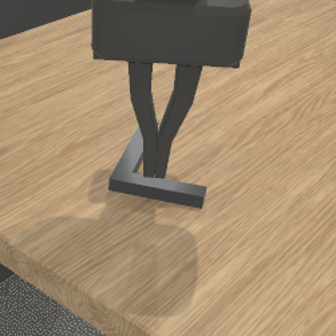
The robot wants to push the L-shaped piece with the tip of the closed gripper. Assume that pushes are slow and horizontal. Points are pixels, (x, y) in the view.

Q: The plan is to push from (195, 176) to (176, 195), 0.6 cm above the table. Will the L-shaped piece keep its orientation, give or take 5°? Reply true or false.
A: false
